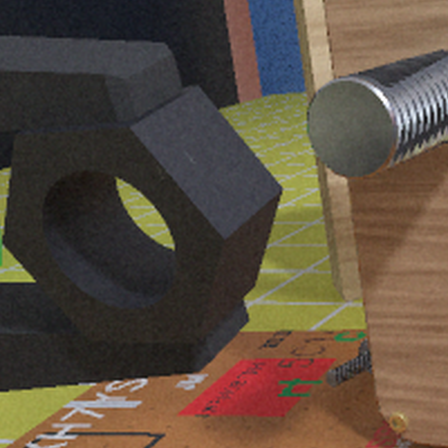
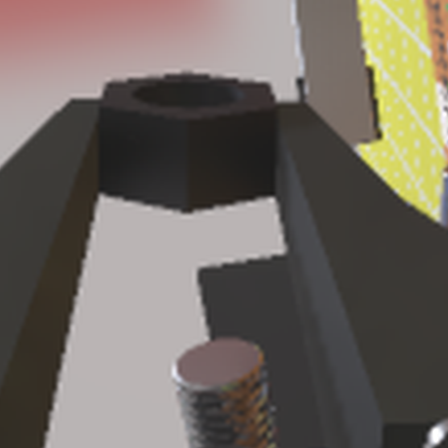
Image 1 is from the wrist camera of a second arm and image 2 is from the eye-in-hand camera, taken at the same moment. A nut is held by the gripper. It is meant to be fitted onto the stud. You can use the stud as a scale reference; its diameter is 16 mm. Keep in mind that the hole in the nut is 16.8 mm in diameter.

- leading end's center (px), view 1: (176, 191)
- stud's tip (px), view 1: (349, 129)
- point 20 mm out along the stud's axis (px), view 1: (275, 156)
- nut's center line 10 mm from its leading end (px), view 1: (127, 227)
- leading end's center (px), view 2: (187, 180)
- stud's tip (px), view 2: (217, 361)
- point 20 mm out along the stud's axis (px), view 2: (196, 257)
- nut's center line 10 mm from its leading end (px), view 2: (187, 117)
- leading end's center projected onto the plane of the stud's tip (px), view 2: (224, 374)
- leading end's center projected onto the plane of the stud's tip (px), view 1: (325, 137)

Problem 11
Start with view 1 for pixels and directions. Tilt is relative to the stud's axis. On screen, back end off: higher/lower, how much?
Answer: Lower, 11°

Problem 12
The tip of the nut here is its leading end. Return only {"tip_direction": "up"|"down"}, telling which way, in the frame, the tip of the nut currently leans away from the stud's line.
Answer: {"tip_direction": "up"}

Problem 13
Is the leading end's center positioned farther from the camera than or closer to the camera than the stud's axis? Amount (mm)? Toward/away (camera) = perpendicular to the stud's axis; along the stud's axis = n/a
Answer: 5 mm farther

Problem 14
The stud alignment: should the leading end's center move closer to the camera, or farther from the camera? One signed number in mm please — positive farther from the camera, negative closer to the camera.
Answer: -5
